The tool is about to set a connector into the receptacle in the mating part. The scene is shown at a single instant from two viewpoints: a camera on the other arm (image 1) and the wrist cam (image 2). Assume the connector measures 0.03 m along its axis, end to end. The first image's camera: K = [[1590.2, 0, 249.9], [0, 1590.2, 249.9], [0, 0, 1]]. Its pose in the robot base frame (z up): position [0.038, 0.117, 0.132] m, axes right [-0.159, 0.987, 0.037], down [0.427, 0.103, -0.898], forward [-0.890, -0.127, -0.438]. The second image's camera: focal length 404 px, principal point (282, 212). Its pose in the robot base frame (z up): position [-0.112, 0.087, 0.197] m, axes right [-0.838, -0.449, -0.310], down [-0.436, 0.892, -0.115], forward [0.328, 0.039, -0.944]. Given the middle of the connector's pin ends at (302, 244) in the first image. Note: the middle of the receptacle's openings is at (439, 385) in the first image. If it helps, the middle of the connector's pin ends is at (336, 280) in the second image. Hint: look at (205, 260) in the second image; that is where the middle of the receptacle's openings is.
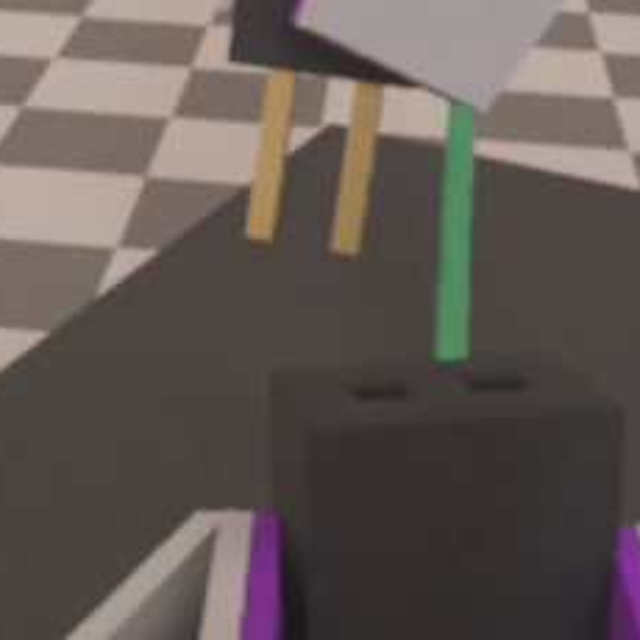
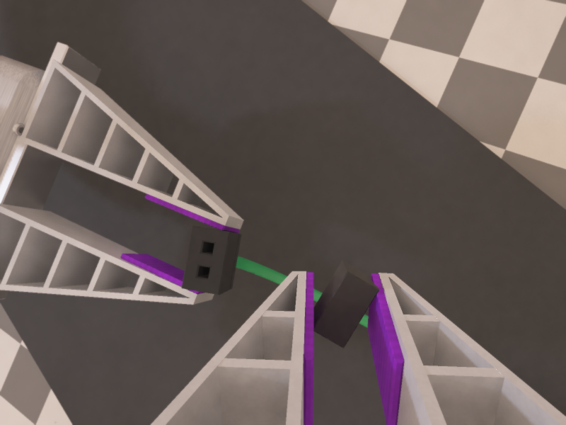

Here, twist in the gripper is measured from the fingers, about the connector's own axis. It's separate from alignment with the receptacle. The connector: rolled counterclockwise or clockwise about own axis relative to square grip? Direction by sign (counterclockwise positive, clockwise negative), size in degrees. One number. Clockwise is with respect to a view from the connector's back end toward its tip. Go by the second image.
-30
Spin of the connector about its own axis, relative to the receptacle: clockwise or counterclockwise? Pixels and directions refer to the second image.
Clockwise
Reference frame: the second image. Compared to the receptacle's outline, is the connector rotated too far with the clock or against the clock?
with
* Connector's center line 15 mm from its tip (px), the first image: (326, 82)
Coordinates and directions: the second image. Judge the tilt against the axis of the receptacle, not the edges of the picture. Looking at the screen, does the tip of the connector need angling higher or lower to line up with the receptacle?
Lower
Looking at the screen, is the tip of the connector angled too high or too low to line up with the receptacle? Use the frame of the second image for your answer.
Too high
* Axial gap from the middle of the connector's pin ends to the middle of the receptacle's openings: 0.10 cm
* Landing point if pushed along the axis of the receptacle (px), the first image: (302, 254)
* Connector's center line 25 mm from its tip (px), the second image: (343, 304)
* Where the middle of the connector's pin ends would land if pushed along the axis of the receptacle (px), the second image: (336, 280)
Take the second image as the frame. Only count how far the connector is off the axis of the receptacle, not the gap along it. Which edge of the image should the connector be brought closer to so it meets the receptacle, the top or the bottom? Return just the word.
top
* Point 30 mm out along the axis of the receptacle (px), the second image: (175, 263)
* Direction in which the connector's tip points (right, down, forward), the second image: [0.06, -0.08, 1.00]
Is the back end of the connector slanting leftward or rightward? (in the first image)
It slants rightward.
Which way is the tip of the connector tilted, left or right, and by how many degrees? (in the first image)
Left, 9 degrees
